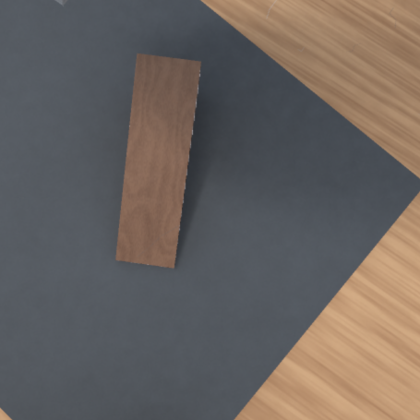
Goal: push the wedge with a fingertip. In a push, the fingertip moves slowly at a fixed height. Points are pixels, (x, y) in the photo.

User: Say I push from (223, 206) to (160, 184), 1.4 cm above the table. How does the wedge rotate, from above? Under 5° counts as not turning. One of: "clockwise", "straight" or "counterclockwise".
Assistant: clockwise
